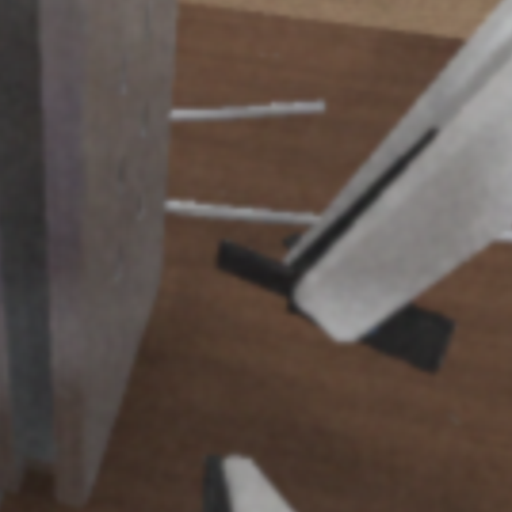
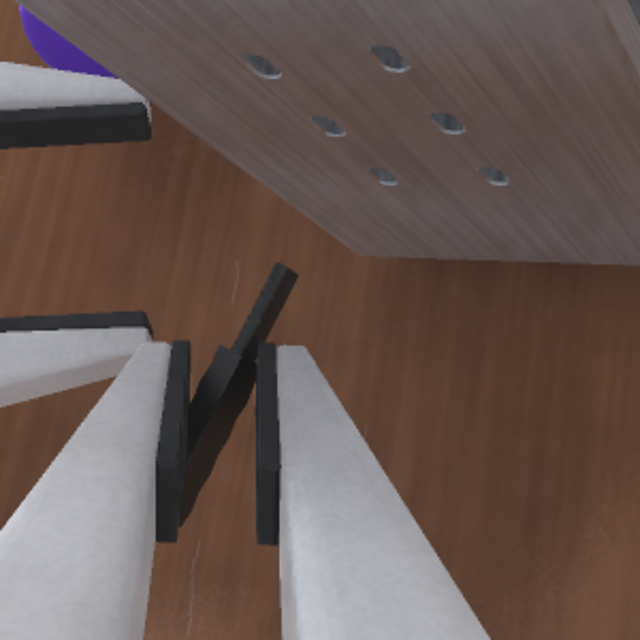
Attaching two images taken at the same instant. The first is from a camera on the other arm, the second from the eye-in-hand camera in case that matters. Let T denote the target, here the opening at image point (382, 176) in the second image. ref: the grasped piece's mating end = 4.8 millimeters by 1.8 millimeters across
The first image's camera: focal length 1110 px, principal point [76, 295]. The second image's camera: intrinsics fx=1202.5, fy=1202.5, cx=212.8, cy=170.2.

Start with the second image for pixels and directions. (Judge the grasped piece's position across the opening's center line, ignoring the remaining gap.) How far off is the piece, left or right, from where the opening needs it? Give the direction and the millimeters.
9.3 mm left
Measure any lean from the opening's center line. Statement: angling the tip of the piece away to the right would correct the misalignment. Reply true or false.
false
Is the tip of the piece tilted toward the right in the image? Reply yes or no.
yes
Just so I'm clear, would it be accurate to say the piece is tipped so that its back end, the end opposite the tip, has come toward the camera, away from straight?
No
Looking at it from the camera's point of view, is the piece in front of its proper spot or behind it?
front
